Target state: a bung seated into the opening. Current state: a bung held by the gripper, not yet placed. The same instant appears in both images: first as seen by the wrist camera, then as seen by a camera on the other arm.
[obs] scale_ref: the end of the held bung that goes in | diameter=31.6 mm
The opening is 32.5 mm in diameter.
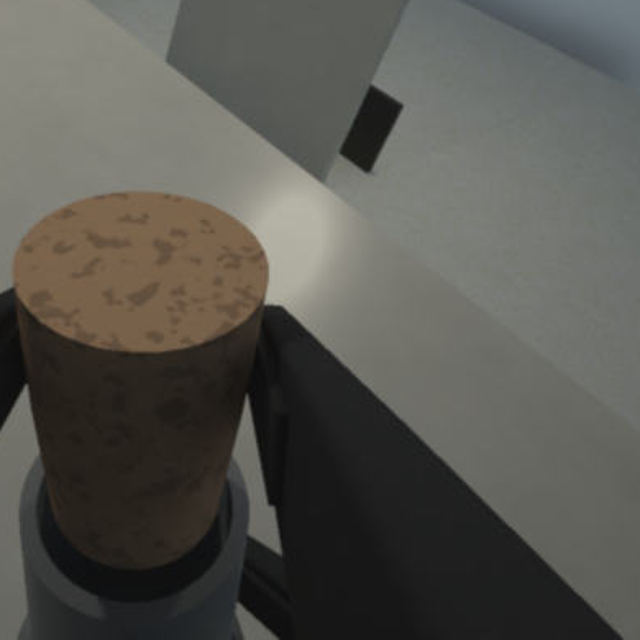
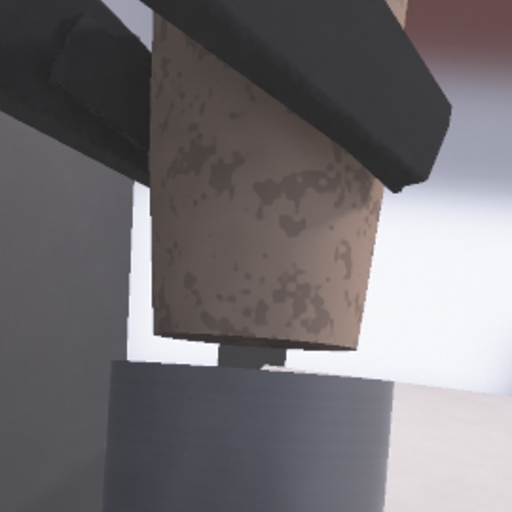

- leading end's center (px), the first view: (135, 482)
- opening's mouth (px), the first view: (135, 497)
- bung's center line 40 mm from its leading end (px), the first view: (141, 290)
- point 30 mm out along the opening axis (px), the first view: (138, 365)
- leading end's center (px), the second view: (255, 342)
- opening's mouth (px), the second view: (253, 371)
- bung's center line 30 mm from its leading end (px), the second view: (271, 119)
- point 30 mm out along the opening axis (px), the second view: (269, 148)
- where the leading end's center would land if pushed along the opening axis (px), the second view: (253, 371)
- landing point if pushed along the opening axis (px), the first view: (135, 497)

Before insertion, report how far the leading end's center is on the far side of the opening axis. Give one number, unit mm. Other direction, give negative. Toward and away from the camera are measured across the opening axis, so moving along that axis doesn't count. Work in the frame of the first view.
0.0

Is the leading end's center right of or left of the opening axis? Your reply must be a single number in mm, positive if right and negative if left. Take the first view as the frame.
0.0

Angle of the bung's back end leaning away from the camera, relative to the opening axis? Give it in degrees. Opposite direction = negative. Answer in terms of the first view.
0
